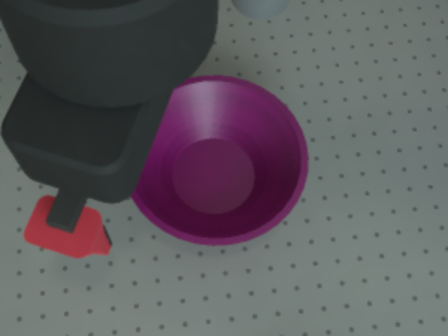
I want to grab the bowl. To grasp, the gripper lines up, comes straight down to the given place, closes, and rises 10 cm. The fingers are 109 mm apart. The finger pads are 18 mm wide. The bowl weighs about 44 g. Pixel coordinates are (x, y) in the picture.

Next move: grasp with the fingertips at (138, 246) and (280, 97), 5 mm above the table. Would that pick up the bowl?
Yes.
